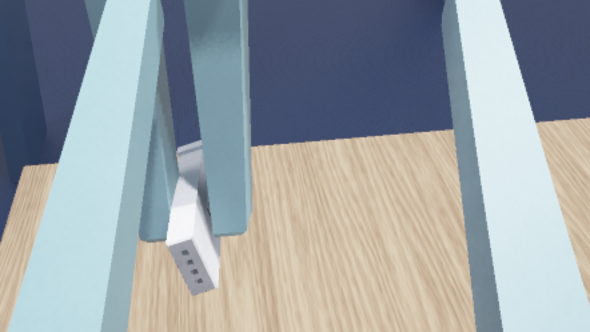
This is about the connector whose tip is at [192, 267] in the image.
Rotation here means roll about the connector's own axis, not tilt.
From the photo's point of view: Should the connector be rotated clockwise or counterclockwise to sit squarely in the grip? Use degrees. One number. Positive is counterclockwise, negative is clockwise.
-12.6

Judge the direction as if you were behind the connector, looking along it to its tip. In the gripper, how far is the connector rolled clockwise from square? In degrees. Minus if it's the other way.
+12.6
